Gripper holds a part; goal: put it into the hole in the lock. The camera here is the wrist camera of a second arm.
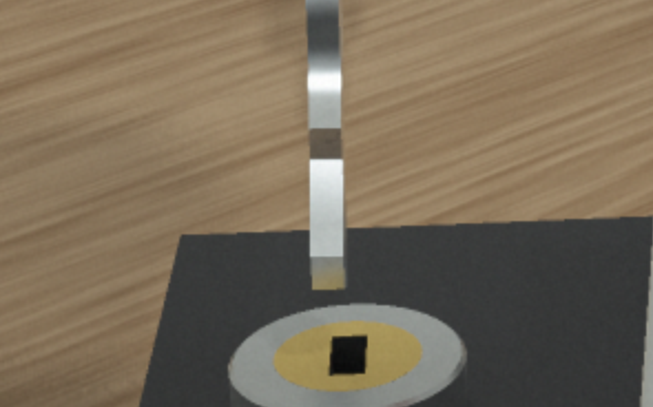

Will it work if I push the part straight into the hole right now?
Not yet. Swing the part's tail end 2.3 deg left and 22.6 deg towards the camera, pivoting on its leading end. Shift the part 1 mm right and 3 mm towards the camera. Then slide it straight in.
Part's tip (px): (329, 288)
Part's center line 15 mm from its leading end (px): (326, 119)
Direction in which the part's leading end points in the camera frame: [0.02, 1.00, 0.00]
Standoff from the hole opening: 5 mm
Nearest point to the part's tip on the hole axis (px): (345, 301)
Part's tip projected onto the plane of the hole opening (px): (332, 341)
